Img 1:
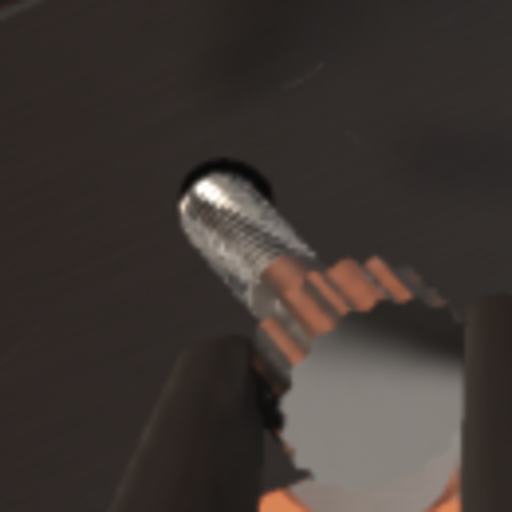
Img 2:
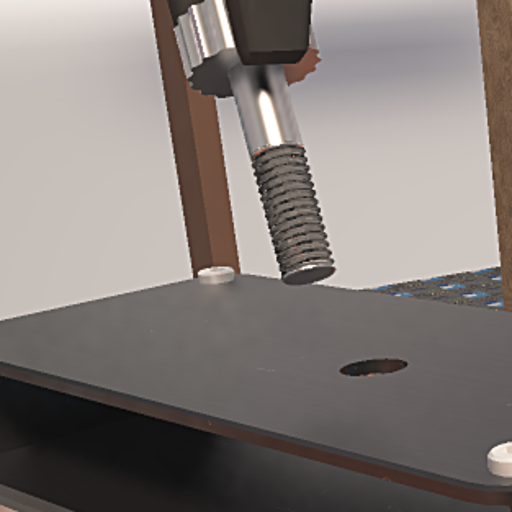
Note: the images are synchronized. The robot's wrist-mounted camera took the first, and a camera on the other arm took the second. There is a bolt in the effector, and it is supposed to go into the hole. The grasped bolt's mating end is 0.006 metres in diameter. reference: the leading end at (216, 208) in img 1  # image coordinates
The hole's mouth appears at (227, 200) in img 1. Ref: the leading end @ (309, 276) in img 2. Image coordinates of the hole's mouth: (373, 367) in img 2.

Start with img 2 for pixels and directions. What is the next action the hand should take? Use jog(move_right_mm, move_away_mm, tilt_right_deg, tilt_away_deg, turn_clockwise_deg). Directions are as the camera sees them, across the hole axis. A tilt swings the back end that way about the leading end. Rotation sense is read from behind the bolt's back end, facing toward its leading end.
jog(5.5, 0.5, 7, -26, 0)
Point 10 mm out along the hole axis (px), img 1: (215, 267)
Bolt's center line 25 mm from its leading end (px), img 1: (355, 365)
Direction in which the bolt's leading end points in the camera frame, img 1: [-0.45, -0.49, 0.74]
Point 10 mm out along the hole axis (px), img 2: (362, 277)
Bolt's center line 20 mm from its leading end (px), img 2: (263, 100)
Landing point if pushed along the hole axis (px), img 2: (322, 374)
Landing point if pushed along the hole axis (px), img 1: (229, 137)
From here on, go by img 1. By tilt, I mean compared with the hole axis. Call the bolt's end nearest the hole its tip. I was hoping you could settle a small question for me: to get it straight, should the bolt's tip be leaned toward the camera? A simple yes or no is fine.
Yes
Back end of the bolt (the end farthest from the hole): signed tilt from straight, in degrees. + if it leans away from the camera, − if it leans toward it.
-9°
